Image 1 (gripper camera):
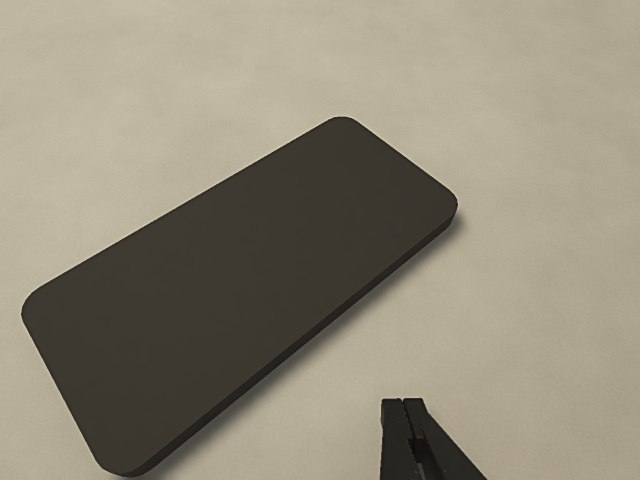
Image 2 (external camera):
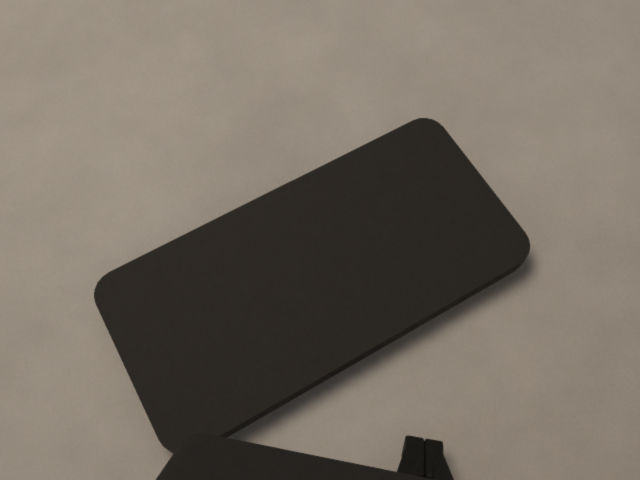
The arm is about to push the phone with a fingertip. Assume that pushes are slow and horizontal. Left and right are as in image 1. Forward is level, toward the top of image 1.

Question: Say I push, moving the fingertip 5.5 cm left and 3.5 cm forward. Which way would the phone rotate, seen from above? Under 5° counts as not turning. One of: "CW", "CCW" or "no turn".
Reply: CW
